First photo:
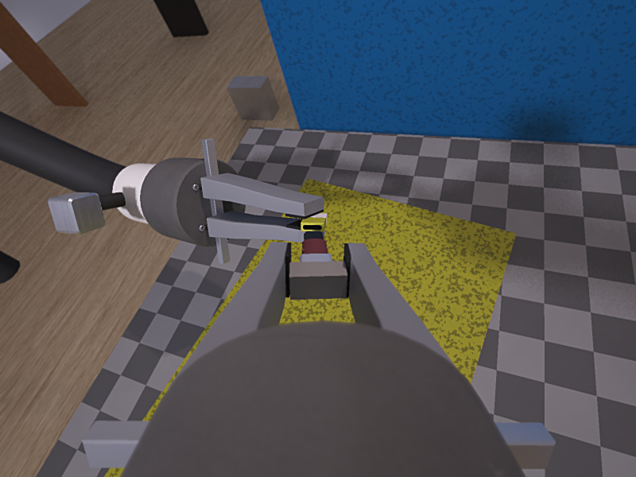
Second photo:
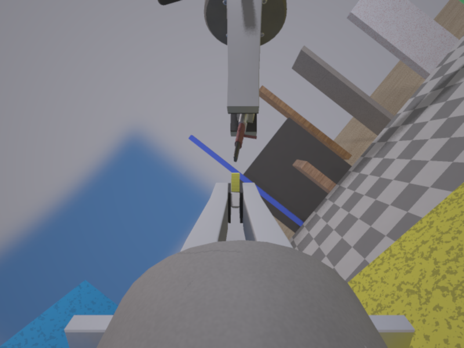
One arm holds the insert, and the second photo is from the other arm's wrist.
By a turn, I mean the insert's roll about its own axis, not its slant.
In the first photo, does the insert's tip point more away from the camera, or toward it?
away
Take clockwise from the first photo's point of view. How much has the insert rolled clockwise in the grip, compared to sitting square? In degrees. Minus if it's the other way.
-0.4
